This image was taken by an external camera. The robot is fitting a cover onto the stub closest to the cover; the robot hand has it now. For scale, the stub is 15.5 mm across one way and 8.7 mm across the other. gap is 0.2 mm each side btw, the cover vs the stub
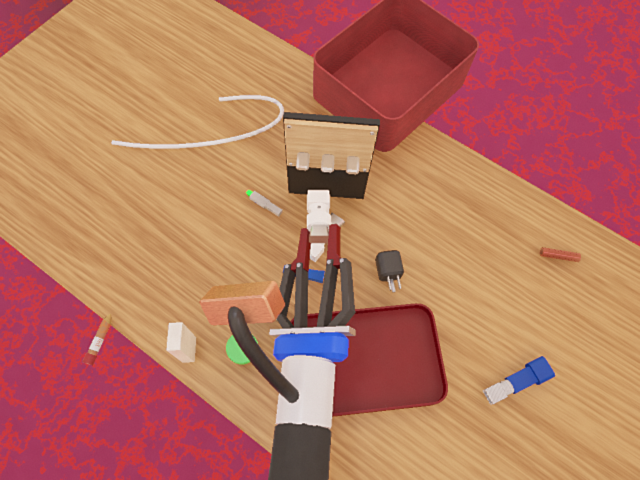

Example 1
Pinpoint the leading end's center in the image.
(318, 195)

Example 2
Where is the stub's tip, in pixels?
(327, 170)

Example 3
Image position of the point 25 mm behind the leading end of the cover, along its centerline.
(318, 211)

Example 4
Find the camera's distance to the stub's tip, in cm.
61.4 cm

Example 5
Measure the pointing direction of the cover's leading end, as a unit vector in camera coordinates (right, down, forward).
[-0.03, -0.76, 0.65]

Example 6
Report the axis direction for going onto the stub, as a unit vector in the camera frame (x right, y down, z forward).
[0.08, -0.92, 0.39]

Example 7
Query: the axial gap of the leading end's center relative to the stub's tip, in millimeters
32.7

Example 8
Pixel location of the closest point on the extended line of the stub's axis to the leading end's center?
(325, 194)

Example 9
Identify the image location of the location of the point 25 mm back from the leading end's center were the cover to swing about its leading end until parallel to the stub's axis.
(316, 214)

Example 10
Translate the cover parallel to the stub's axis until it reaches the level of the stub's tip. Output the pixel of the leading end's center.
(320, 171)

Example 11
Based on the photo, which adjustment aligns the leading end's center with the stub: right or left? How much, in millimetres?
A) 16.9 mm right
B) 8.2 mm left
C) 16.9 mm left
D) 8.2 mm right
D

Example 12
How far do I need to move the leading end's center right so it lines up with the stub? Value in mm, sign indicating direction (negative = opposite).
8.2

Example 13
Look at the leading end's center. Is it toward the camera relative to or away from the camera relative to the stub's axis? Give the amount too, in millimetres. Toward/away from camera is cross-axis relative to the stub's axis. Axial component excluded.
Can't tell exactly from this view: somewhere between 1.0 mm away and 11.0 mm away. I'd look again from closer, or from another side.

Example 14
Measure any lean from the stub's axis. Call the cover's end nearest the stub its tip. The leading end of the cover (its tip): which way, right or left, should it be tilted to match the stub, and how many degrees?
Right, 5°

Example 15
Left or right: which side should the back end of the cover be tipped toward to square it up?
Left

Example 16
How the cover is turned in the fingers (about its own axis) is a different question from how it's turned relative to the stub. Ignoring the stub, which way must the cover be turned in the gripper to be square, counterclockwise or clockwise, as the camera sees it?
It must be turned counterclockwise in the gripper.

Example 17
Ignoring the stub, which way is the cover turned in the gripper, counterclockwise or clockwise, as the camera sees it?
It's turned clockwise in the gripper.

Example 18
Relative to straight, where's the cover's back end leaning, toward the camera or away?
It's leaning toward the camera.
